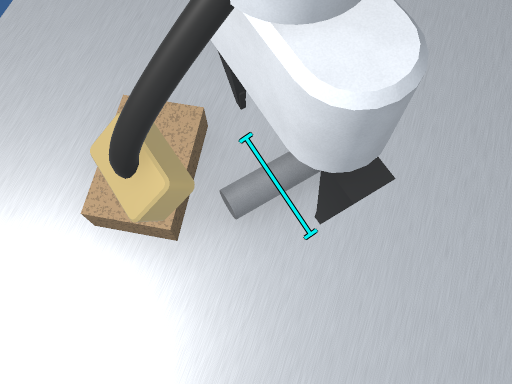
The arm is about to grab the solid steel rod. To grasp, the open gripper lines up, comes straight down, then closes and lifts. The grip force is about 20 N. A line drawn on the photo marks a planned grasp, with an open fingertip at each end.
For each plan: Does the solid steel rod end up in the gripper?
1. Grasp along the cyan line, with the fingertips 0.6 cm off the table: Yes.
